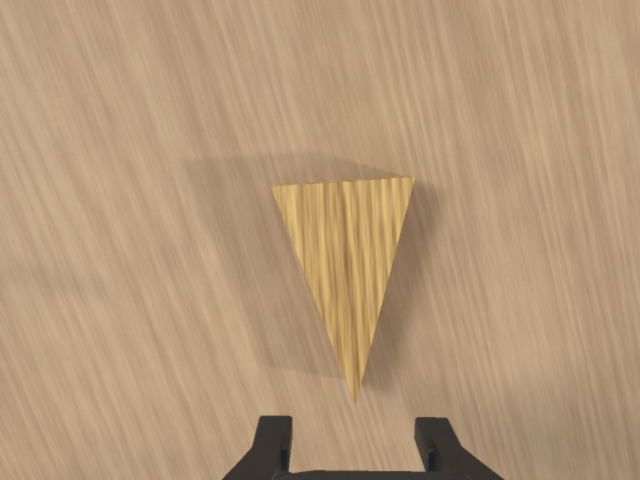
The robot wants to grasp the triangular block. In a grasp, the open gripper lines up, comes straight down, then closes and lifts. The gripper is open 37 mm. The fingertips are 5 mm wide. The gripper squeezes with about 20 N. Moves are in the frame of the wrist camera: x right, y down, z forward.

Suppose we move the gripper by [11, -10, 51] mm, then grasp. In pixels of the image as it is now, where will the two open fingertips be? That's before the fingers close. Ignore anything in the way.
[327, 353] and [415, 354]

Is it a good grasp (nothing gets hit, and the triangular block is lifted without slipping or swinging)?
Yes.
